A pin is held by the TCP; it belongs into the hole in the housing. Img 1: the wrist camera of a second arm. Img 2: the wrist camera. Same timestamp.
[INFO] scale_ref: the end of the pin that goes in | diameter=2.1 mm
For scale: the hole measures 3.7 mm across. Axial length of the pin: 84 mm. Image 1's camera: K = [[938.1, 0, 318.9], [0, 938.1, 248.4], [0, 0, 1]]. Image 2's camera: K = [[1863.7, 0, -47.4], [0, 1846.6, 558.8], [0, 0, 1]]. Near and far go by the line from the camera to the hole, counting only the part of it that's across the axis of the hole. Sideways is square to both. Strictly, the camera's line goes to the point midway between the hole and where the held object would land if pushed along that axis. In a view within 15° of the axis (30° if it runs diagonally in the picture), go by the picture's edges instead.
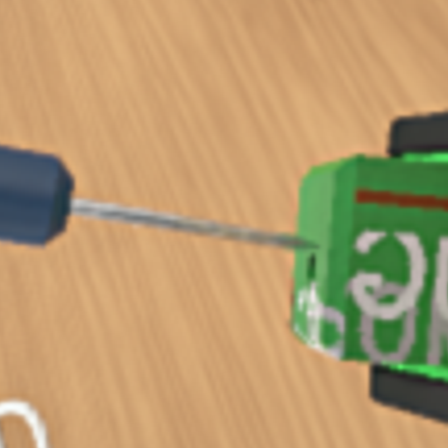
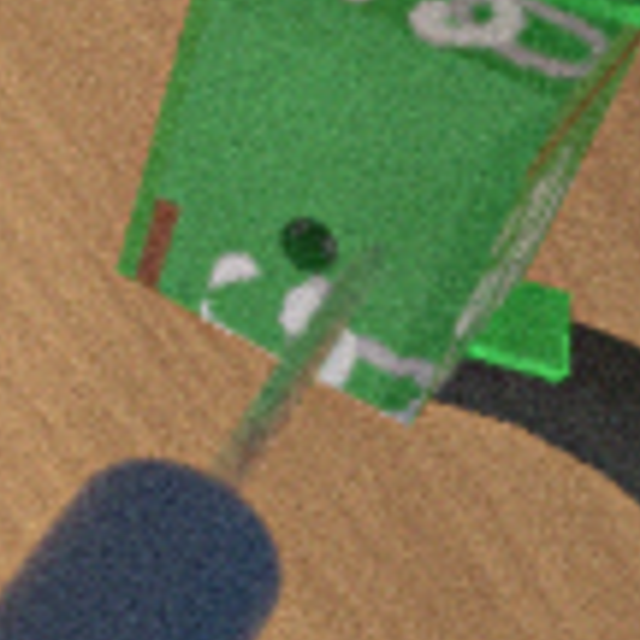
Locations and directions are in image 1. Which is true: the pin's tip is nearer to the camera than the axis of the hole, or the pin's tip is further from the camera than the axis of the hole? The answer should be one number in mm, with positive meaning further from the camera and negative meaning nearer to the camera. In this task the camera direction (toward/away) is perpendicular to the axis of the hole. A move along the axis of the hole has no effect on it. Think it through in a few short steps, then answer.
Image 1: tip at (320, 247), hole at (311, 268)
Image 2: tip at (383, 242), hole at (309, 246)
Let g be the gap along the axis, d the offset away from image 1's camera, and s the offset downward in image 1
s ≈ -2.7 mm
In image 1 it looks -0.8 mm out along the axis: 0.97 g + 0.25 d = -0.8
In image 2 it looks 2.9 mm across the axis (right is positive): -0.95 d + 0.31 s = 2.9
Solving: g = 0.2 mm, d = -3.9 mm
=> -3.9
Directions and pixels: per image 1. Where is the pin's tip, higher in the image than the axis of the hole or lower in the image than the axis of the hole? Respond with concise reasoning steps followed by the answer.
Tip at (320, 247), hole at (311, 268)
Gap along the axis ≈ 0.2 mm
Pushed straight in, it lands at (321, 247)
Its miss has a component of 21.9 px toward the top of the picture
Scale that way ≈ 8.21 px/mm
Offset = 21.9 / 8.21 = 2.7 mm
=> Higher
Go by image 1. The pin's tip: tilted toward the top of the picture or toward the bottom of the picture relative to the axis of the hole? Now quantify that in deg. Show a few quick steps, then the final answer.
Tip at (320, 247)
30 mm back along its center line: (64, 203)
If it were straight, that would be at (60, 226)
The difference has a component of 22.4 px toward the top of the picture
At about 9.07 px/mm, that's 22.4 / 9.07 = 2.5 mm
Its tail end leans asin(2.5 / 30) = 5° that way, so its tip points toward the bottom of the picture
=> Down, 5°
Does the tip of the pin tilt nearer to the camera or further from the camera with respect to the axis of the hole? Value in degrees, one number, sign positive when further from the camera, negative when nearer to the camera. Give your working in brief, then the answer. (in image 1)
If it were straight, the pin would be seen about 75° from end-on
It's seen about 70° from end-on
Its tail end leans 75 - 70 = 5° nearer to the camera, so its tip points further from the camera
=> 5
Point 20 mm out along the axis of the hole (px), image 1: (148, 256)
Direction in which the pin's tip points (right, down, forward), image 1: [0.93, 0.16, 0.34]
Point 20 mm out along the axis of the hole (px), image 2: (140, 429)
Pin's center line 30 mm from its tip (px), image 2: (185, 536)
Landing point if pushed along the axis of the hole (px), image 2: (384, 240)
